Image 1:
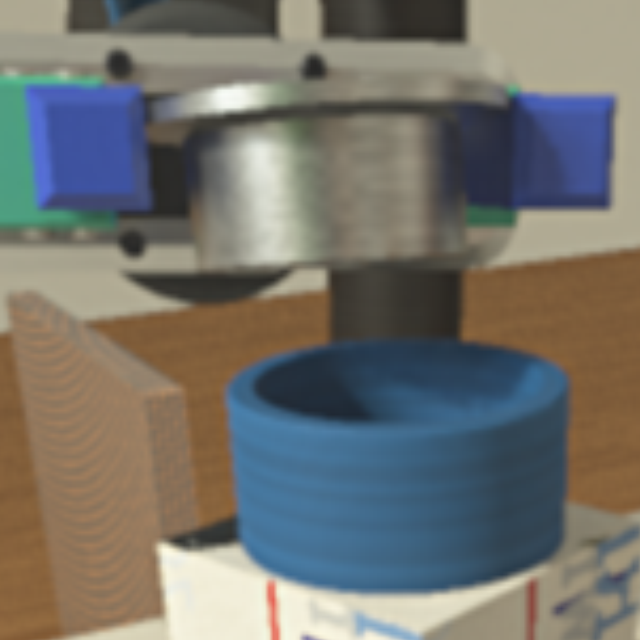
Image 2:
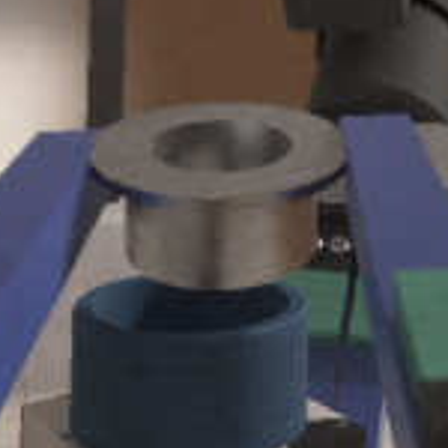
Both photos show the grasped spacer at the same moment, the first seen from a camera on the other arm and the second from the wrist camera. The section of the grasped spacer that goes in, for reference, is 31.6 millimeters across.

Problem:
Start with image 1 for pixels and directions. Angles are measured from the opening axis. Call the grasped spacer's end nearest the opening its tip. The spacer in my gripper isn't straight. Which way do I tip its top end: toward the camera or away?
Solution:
Toward the camera.
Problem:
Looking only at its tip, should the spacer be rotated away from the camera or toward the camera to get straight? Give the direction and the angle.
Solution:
Away from the camera, 12°
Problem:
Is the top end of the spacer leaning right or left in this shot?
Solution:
Left.
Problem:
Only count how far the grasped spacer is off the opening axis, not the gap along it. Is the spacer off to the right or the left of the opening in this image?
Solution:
The left
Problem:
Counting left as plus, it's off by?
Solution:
7.0 mm
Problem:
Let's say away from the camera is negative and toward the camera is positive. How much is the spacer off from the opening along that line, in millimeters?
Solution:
-7.7 mm
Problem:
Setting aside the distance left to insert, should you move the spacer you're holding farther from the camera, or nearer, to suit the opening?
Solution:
Nearer
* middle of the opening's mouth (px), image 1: [398, 380]
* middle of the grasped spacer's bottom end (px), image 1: [333, 261]
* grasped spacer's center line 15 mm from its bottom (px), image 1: [321, 120]
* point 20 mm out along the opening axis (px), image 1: [393, 196]
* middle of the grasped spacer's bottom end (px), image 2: [220, 241]
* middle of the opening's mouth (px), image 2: [191, 301]
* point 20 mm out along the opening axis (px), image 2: [193, 181]
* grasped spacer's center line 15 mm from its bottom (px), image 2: [220, 153]
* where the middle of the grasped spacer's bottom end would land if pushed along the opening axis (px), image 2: [219, 317]
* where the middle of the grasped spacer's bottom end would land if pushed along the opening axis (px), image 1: [339, 364]
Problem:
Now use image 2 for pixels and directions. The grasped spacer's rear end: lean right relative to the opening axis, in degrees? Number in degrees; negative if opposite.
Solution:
-1
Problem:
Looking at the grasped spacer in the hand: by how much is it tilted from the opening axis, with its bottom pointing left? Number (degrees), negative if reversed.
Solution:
-1
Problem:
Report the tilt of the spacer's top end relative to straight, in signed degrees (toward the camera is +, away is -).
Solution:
+12°
